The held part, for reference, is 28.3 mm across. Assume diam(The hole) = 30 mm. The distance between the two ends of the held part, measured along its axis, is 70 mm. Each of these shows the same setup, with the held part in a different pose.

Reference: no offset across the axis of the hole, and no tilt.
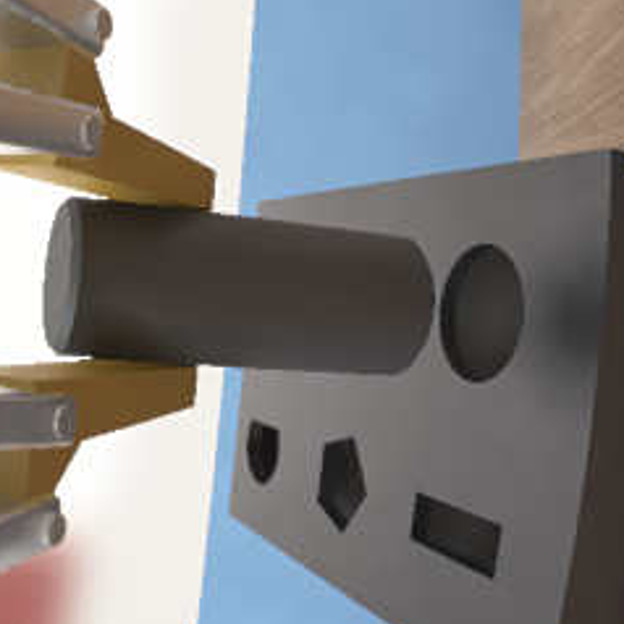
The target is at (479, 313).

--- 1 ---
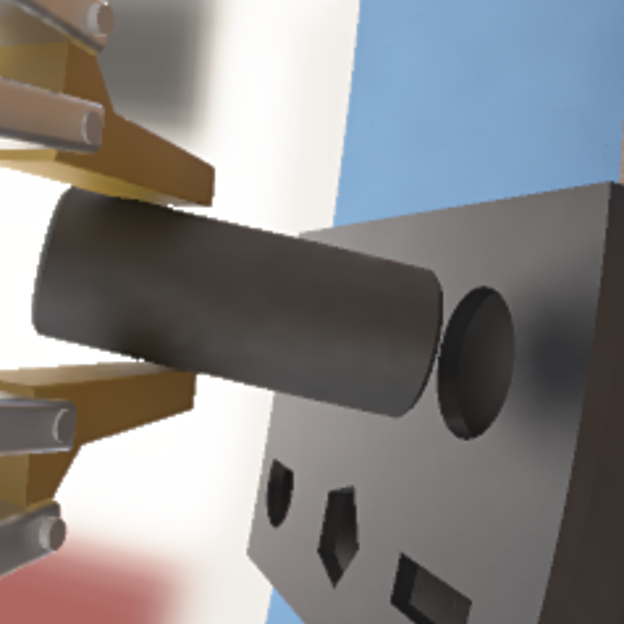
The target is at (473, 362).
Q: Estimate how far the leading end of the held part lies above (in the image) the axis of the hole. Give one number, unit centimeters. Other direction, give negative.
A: 0.2

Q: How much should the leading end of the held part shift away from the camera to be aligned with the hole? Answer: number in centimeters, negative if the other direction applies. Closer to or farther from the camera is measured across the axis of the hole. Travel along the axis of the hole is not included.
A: 0.1

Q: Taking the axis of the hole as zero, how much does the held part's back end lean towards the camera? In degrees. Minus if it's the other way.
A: -10

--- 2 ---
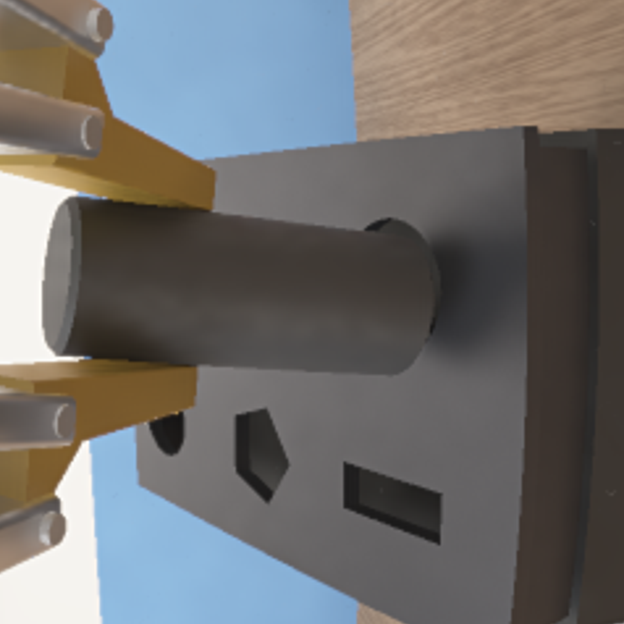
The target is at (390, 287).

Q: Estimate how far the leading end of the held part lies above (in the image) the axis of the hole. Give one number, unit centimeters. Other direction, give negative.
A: -0.4

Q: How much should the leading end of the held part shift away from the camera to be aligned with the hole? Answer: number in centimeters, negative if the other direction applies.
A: 0.9

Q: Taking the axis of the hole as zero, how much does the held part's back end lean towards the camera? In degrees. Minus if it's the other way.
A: -10

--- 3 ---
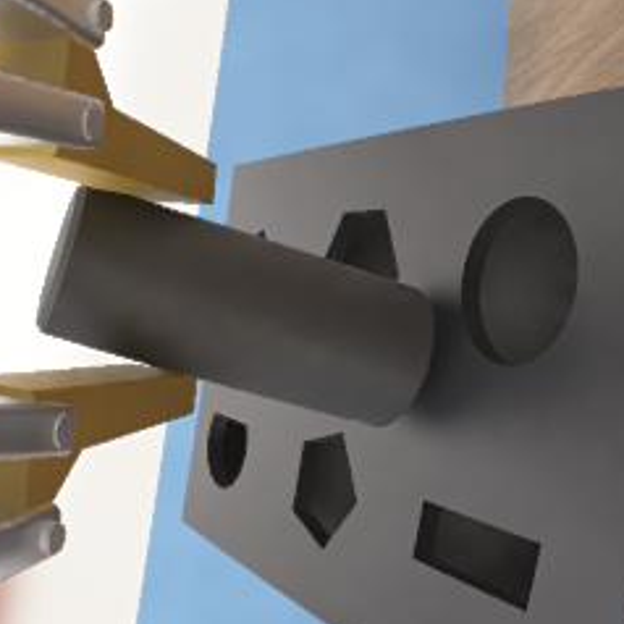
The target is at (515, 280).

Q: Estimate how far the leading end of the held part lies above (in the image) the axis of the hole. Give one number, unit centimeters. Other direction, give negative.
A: -1.8

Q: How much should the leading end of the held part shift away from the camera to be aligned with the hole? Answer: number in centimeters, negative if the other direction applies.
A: -2.6

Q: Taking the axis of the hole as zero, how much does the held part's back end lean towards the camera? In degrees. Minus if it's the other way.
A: -10

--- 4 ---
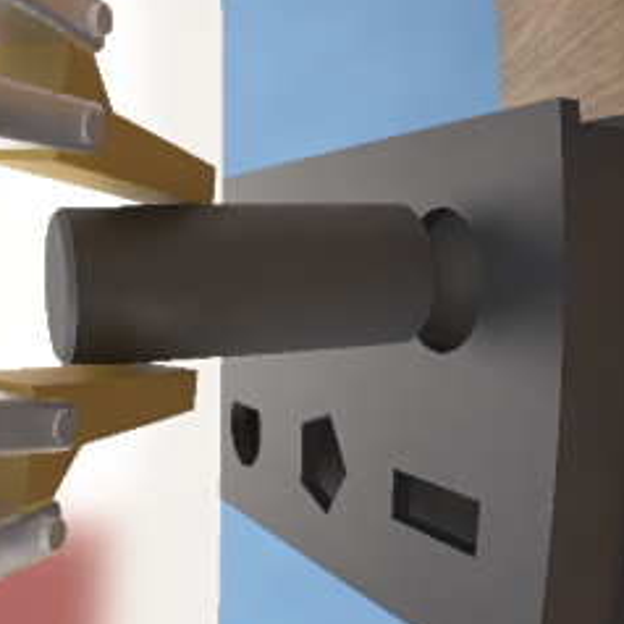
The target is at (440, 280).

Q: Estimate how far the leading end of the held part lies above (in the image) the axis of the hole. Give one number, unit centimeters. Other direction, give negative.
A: 0.2

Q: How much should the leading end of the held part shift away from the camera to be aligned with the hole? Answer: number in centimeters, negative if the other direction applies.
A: -0.2

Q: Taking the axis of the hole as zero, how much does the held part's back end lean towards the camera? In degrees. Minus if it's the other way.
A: -1

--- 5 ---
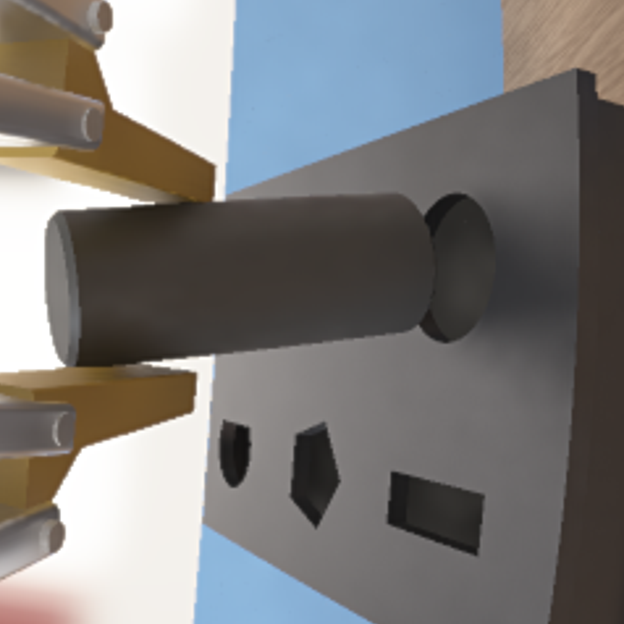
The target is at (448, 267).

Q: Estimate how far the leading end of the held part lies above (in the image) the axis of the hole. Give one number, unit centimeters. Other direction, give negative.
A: 0.0

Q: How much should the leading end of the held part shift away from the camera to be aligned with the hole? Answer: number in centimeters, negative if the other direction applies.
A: -0.7

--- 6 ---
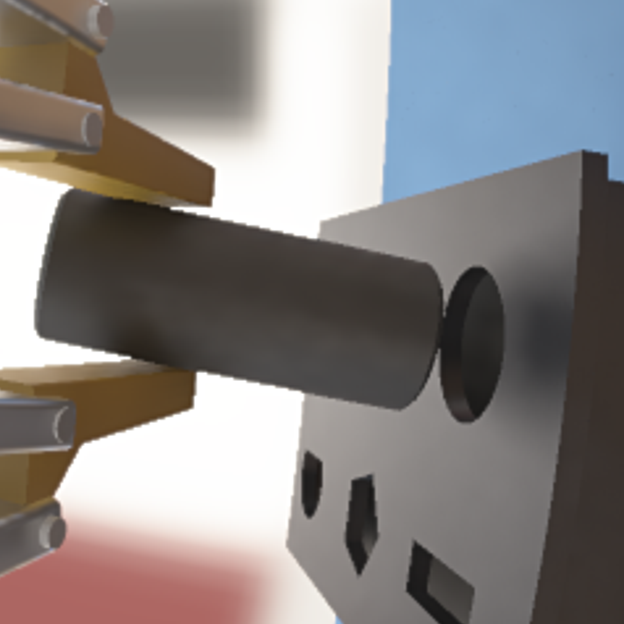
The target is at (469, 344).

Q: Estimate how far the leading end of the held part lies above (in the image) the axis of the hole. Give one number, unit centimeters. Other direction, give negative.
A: 0.1

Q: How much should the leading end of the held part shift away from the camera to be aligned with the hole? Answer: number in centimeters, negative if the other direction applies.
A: -0.2

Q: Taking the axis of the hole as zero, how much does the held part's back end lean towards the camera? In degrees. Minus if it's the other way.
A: -3

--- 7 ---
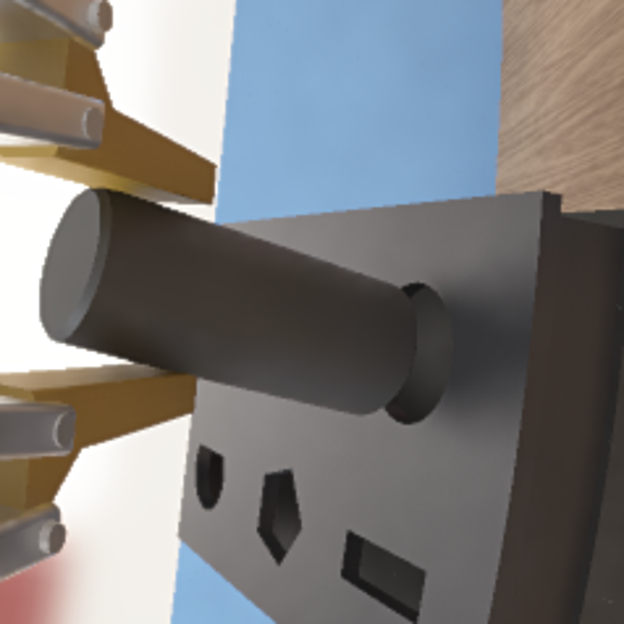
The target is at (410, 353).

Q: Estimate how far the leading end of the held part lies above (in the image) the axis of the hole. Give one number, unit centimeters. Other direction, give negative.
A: 0.0

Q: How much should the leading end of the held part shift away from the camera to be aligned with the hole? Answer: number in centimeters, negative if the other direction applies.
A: -0.3

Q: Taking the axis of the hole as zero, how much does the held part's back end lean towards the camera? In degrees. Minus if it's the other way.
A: 8
